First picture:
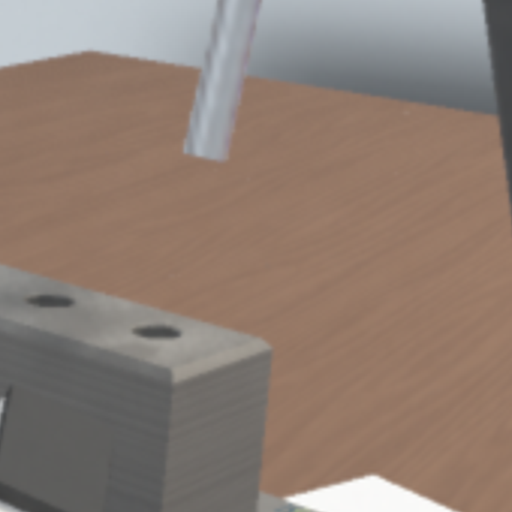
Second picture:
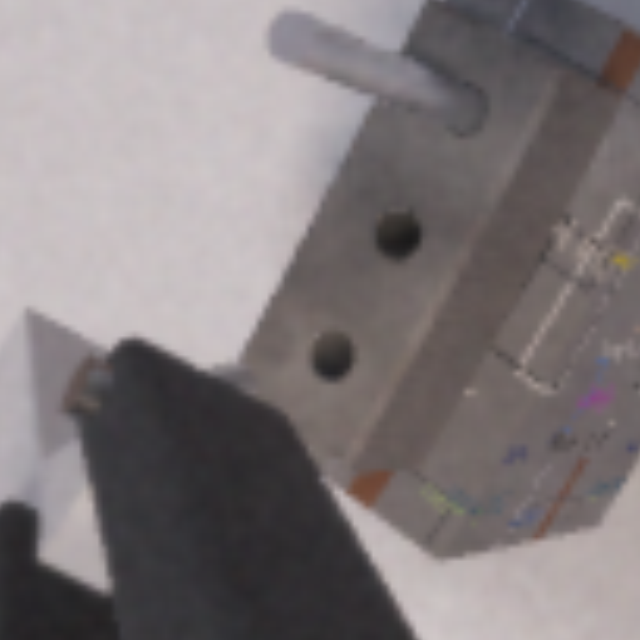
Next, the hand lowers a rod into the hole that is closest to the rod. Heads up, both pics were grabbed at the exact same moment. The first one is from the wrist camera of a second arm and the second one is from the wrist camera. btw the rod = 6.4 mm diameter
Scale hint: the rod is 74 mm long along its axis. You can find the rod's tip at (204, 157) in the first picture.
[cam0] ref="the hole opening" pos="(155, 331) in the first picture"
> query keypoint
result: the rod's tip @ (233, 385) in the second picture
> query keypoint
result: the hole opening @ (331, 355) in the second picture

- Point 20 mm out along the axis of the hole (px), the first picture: (168, 196)
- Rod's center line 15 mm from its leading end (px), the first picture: (227, 55)
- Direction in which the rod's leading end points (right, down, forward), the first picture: [-0.22, 0.97, -0.09]
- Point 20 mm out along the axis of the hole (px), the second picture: (263, 350)
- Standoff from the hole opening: 26.4 mm
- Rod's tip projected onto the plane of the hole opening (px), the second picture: (325, 388)
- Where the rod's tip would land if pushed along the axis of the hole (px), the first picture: (187, 336)

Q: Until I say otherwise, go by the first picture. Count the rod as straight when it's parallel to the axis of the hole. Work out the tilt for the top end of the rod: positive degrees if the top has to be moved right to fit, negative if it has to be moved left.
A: -7°
